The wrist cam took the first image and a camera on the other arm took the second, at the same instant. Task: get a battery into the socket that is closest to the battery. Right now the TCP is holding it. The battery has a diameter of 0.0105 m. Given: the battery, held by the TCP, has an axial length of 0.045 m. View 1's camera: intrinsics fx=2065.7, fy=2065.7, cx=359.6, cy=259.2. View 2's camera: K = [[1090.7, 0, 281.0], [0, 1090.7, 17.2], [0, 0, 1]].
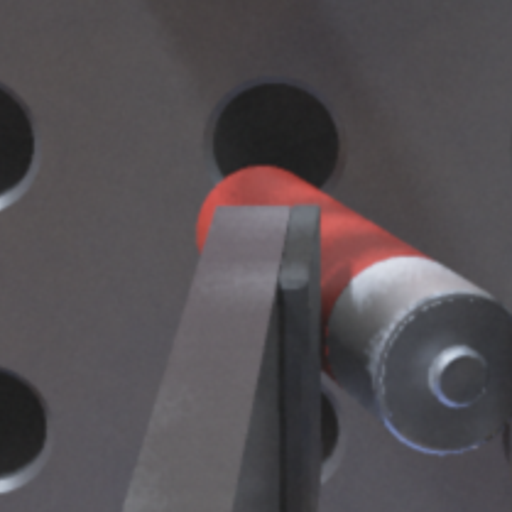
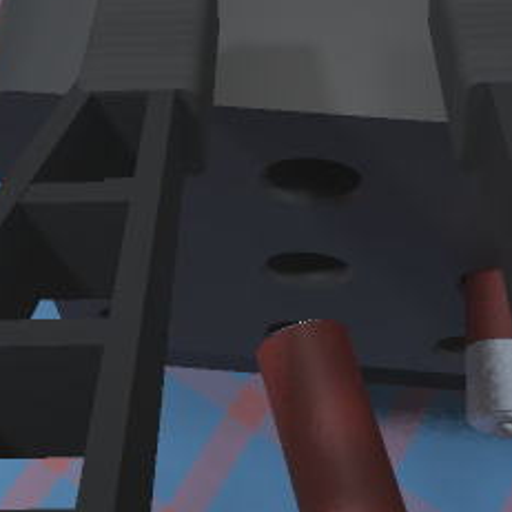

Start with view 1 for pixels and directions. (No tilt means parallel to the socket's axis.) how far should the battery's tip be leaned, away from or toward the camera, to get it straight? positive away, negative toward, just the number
-9.7°
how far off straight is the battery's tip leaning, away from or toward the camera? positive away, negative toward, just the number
+9.7°
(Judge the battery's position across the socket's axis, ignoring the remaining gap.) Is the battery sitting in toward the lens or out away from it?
out
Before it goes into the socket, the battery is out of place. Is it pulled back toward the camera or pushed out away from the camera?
Pushed out
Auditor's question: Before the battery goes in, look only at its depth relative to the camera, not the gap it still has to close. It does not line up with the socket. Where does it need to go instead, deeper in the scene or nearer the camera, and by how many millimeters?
Nearer the camera, 2.2 mm
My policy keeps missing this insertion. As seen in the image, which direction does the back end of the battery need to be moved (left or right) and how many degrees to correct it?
Left, 18.4 degrees
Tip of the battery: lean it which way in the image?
Right
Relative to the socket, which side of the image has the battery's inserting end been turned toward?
Left
